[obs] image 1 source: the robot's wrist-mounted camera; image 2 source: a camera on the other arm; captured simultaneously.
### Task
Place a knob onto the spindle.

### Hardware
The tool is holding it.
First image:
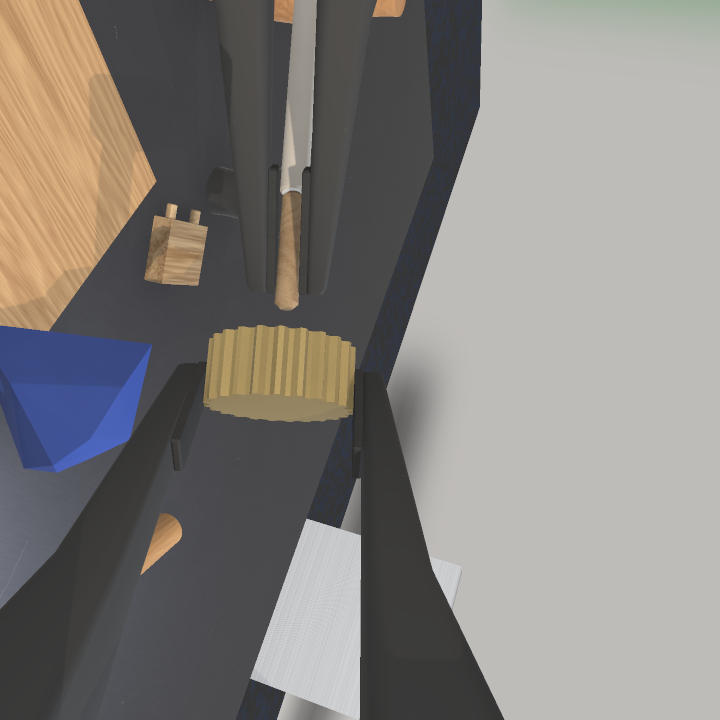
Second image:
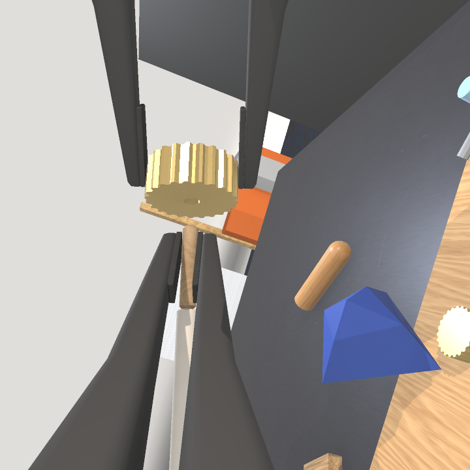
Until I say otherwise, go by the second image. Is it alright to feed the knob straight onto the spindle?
Yes. It's lined up and straight, so guide it straight on.
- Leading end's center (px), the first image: [283, 347]
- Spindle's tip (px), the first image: [286, 308]
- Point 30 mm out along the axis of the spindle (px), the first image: [277, 427]
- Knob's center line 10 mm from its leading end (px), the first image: [280, 387]
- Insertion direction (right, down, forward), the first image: [0.04, -0.97, 0.26]
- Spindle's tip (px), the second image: [190, 226]
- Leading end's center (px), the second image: [191, 201]
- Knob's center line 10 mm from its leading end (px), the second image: [192, 177]
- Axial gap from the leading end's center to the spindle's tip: 10 mm
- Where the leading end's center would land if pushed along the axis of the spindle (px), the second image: [190, 226]
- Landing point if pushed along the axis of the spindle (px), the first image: [286, 308]
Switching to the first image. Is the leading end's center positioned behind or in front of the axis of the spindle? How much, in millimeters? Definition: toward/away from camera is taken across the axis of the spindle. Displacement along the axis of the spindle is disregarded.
0 mm
